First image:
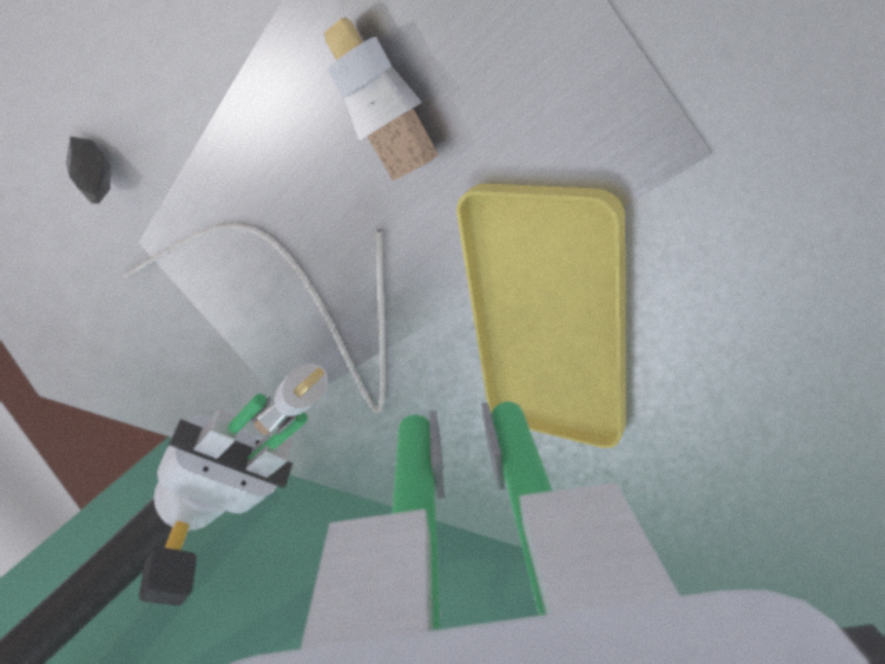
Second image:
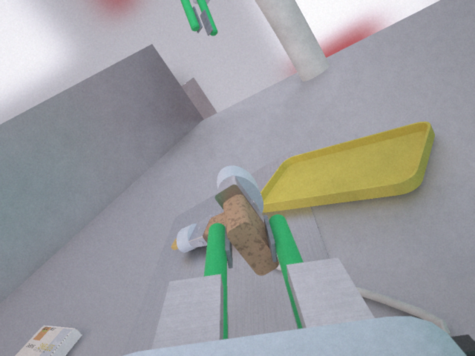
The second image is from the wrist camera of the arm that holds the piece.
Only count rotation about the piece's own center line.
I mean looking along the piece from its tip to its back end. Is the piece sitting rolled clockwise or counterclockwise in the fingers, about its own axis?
Clockwise

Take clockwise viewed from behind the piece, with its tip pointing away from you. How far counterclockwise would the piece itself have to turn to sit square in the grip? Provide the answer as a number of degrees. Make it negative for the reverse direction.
-25

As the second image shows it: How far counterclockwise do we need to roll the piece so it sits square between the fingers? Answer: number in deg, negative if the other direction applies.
-25
